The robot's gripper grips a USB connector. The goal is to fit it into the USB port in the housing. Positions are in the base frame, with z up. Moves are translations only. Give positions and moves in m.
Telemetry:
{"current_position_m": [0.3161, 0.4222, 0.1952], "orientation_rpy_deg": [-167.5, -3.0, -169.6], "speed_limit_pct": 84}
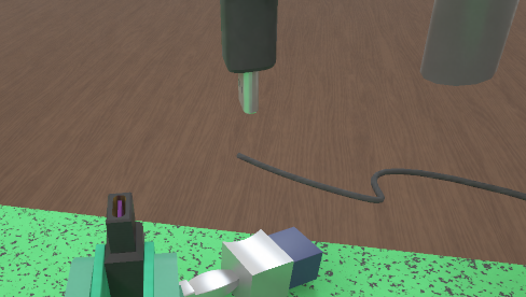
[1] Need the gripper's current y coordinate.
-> 0.4222 m
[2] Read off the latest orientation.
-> [-167.5, -3.0, -169.6]
